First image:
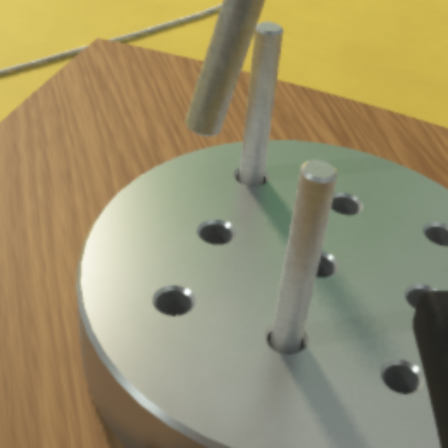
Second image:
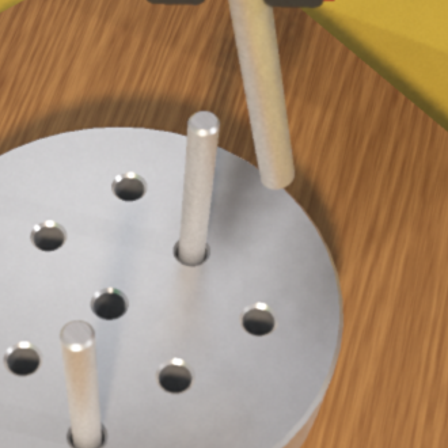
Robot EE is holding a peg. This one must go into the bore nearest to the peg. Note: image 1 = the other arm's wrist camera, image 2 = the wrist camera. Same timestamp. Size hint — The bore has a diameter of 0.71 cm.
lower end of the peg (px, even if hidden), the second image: [278, 178]
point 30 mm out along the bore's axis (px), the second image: [279, 229]
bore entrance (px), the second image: [258, 320]
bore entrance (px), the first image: [174, 300]
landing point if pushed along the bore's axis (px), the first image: [188, 308]
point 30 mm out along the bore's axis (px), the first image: [180, 173]
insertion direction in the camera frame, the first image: [-0.05, 0.68, 0.73]

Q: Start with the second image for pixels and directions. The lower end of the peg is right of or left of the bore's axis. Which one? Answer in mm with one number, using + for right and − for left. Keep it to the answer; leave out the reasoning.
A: -2.2

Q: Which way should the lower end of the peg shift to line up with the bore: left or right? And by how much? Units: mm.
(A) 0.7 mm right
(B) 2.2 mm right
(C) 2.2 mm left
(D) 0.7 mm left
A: B
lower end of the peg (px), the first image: [201, 129]
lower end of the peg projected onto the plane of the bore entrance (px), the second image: [251, 307]
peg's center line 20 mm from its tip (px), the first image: [239, 14]
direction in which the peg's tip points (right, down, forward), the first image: [-0.27, 0.73, 0.63]

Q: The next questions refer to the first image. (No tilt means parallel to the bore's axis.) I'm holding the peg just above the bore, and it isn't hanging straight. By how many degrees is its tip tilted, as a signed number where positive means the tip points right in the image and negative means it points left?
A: -13°

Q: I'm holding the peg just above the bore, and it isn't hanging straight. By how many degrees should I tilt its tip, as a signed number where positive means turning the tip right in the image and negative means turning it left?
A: 13°
